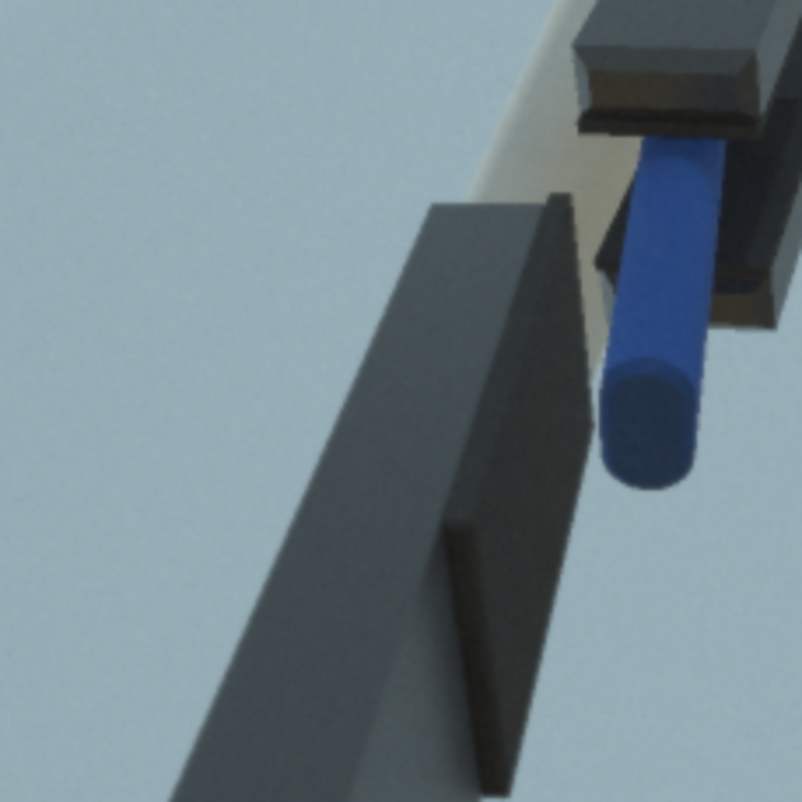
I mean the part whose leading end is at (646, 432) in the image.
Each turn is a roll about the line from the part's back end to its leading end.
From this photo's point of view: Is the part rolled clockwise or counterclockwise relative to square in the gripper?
Clockwise

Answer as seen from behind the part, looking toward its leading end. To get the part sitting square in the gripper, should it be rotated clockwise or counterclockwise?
Clockwise
